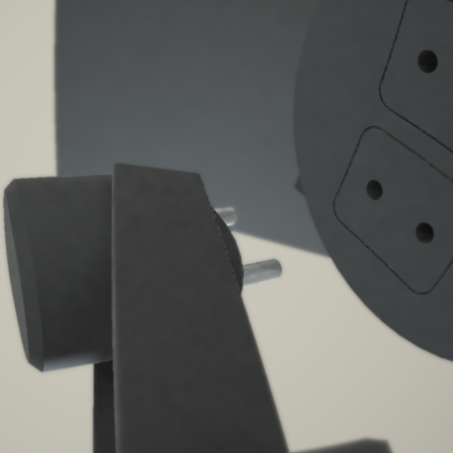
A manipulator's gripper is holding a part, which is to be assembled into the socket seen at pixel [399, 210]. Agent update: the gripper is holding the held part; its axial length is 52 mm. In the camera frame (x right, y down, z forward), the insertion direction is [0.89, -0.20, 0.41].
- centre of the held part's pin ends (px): (253,240)
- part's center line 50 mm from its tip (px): (25,270)
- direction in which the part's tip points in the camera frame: [0.91, -0.06, 0.41]
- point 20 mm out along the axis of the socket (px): (357,230)
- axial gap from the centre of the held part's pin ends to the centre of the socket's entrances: 40 mm
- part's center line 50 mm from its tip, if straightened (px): (32,307)
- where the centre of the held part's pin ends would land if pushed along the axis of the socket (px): (357,202)
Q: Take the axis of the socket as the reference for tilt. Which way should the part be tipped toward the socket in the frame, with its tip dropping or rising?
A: rising
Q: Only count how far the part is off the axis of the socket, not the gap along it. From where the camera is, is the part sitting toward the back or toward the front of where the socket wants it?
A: back
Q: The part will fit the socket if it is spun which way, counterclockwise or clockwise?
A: clockwise
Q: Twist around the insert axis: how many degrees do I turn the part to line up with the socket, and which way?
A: 2.7°, clockwise
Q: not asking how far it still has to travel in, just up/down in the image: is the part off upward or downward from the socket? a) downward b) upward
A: b
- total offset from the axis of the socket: 14 mm
